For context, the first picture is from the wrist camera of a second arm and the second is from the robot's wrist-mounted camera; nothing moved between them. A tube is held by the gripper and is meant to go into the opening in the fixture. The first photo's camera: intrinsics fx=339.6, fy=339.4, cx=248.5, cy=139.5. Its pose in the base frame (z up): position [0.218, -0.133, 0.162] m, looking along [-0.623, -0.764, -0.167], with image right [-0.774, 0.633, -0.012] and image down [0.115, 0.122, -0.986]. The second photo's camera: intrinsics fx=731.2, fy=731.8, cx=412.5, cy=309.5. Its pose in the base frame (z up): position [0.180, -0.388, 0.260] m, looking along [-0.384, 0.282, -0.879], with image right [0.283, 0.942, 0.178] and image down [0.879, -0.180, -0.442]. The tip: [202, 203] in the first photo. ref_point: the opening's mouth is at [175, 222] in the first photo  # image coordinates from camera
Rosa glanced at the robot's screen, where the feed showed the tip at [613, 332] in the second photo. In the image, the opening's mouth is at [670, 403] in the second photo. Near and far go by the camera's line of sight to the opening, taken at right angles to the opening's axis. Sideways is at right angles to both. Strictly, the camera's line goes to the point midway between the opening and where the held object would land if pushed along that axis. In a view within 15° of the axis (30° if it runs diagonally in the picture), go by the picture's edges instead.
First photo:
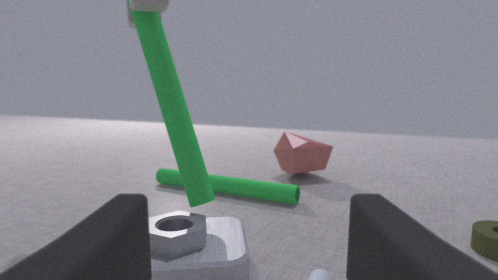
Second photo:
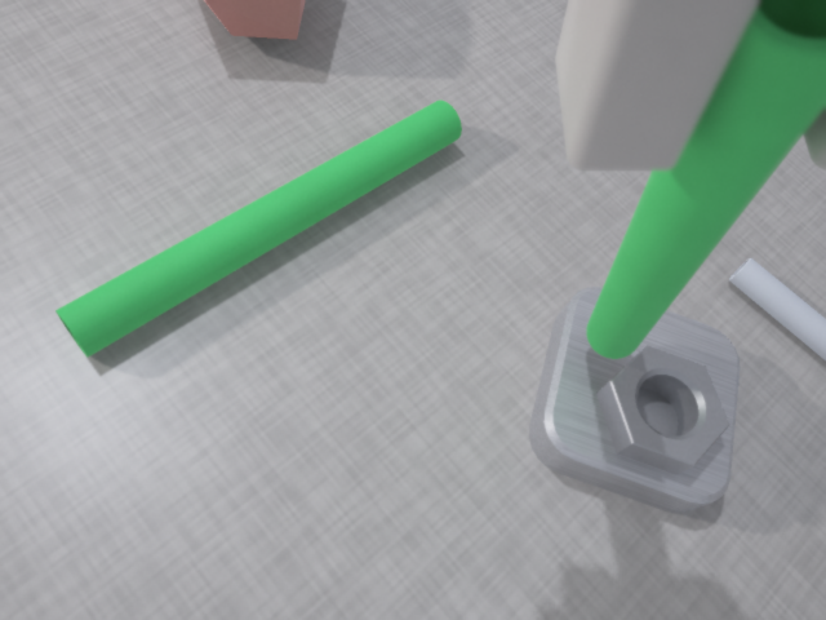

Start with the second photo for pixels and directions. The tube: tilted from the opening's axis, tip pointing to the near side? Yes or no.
No
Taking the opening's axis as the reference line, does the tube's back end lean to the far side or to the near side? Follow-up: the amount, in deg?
20° to the near side
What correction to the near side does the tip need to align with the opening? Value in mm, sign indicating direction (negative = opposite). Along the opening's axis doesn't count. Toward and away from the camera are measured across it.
-0.3
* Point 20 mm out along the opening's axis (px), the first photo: [173, 183]
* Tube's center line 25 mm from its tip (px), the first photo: [189, 158]
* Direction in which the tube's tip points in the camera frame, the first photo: [0.30, 0.95, -0.04]
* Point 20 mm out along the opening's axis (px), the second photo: [712, 374]
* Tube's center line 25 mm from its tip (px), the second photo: [629, 306]
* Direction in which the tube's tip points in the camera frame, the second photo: [0.12, 0.27, 0.96]
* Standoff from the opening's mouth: 2.6 mm
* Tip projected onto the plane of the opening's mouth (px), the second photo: [609, 336]
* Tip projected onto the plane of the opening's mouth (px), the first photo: [203, 207]
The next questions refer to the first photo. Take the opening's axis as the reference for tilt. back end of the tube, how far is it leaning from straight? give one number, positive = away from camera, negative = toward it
+15°
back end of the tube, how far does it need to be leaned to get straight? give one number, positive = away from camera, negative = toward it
-15°
